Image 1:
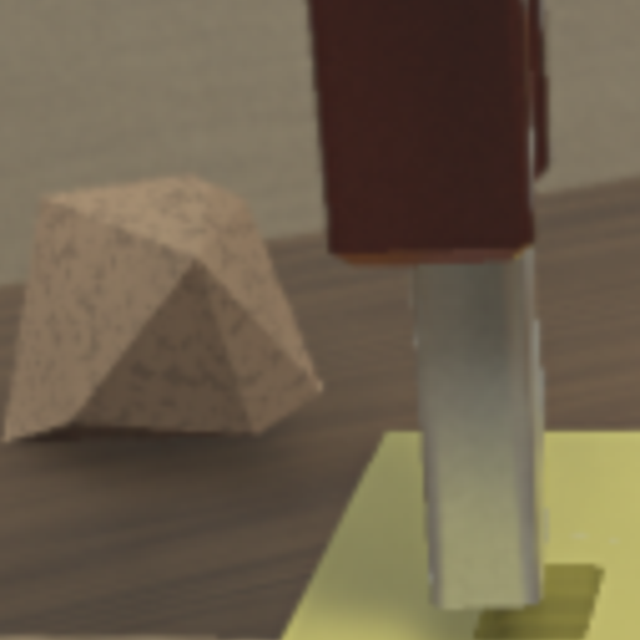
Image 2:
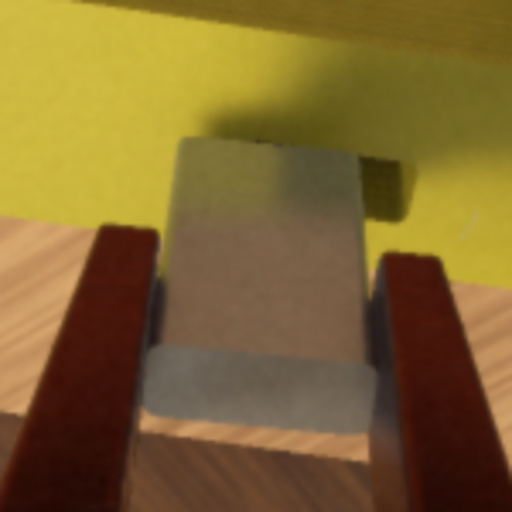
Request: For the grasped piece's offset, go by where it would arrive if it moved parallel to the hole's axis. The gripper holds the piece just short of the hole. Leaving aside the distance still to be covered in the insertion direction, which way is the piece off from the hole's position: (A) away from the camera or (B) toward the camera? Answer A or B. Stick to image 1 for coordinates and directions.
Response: B
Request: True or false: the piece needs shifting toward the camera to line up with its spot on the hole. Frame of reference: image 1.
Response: False
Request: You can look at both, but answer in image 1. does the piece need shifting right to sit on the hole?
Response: yes
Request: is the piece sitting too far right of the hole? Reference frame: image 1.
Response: no
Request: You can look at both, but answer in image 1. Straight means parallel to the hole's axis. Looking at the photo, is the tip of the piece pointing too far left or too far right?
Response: It's pointing too far right.
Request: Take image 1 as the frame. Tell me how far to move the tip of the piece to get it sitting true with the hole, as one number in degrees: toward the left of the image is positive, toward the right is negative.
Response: 2°
